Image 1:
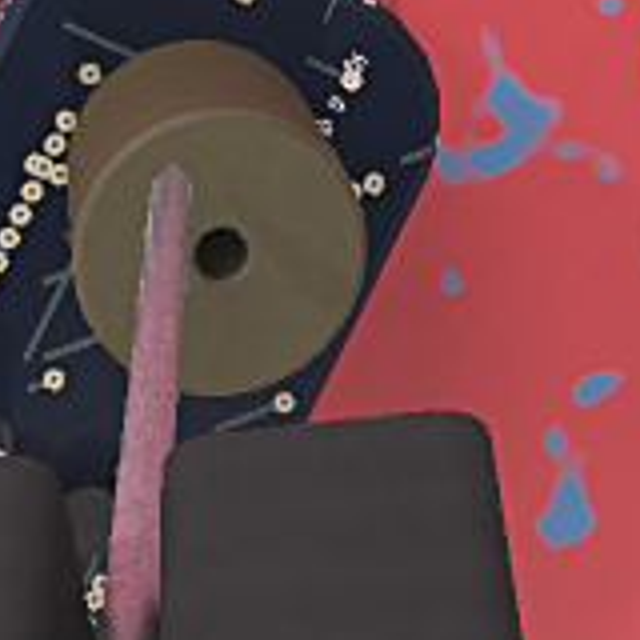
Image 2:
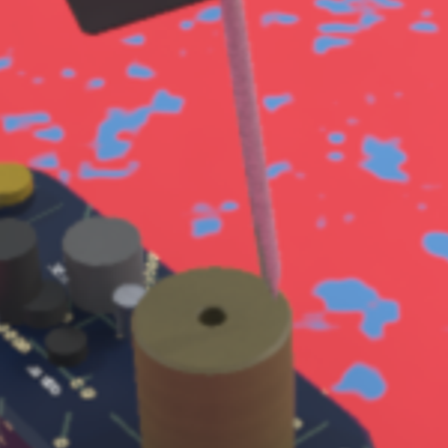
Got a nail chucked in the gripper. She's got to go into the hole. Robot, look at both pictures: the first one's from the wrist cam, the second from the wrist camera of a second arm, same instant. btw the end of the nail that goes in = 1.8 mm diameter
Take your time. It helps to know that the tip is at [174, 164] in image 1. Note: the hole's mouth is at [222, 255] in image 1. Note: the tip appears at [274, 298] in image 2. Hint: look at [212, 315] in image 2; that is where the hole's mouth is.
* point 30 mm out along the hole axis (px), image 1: [305, 528]
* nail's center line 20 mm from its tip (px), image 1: [152, 394]
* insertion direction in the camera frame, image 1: [-0.18, -0.09, 0.98]
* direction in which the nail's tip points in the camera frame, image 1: [-0.07, -0.25, 0.97]
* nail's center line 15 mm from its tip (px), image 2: [251, 142]
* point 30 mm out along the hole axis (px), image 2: [197, 16]
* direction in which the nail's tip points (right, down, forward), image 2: [0.10, 0.85, 0.53]
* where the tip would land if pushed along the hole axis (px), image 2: [274, 313]
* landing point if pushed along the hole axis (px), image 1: [171, 155]
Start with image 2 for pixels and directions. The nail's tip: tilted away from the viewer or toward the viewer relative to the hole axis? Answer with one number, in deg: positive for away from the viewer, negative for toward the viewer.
-10
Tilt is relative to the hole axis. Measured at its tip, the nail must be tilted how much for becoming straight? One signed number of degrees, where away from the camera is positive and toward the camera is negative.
+10°
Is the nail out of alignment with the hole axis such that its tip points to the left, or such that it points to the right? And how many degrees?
6 degrees right
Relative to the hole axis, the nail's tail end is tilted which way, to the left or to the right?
left
